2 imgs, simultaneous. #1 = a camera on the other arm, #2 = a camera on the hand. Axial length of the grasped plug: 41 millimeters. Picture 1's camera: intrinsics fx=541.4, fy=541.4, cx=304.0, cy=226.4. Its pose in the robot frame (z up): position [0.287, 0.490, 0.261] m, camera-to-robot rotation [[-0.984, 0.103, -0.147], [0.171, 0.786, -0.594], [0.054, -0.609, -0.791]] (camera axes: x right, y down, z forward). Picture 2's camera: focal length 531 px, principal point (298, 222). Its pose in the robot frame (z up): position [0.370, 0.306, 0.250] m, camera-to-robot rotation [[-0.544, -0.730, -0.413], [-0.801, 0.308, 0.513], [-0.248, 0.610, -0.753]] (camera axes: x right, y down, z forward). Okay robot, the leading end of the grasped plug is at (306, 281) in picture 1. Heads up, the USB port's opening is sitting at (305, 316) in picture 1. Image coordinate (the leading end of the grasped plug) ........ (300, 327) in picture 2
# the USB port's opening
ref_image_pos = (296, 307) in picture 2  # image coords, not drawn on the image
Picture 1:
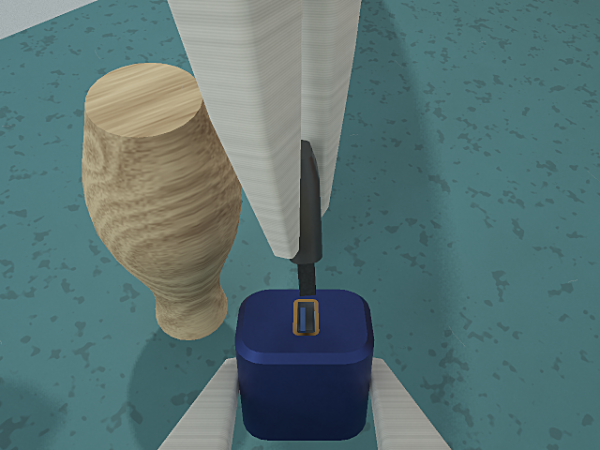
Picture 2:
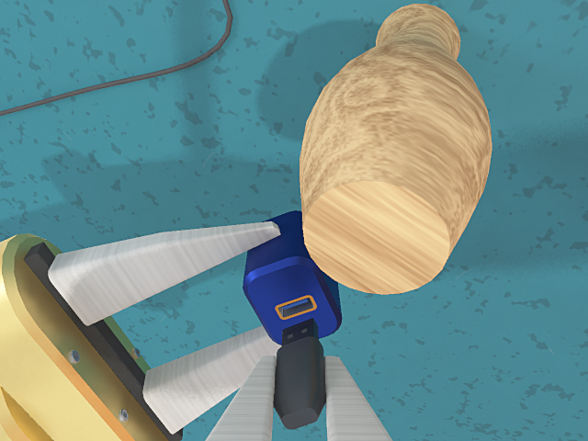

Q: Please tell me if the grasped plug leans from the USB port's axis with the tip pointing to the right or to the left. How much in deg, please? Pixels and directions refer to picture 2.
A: Right, 0.7 deg
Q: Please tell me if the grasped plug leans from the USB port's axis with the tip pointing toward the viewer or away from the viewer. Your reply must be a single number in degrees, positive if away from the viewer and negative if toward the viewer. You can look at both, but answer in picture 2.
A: 2.8
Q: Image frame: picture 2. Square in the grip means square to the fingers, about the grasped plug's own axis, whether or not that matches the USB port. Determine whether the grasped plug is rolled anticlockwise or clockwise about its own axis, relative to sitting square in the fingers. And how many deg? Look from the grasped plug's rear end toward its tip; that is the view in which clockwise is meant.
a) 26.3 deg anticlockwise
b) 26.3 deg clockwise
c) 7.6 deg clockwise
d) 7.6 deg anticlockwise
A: a
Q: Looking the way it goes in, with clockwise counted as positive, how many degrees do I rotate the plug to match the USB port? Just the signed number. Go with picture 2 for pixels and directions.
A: +3.4
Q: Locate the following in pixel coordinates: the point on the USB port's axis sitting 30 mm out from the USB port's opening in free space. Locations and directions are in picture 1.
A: (306, 232)
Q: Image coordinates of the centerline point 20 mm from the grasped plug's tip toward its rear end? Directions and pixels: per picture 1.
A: (302, 222)
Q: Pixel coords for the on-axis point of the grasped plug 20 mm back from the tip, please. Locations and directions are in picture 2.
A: (300, 367)
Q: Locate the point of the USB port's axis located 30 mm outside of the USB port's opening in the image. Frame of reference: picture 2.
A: (296, 366)
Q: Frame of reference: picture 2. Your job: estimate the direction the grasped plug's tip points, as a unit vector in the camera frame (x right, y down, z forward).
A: [0.01, -0.45, 0.90]
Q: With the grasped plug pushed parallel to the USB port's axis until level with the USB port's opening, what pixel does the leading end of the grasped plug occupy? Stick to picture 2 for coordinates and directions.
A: (299, 306)
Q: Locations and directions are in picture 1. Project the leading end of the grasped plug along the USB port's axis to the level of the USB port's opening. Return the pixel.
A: (306, 313)
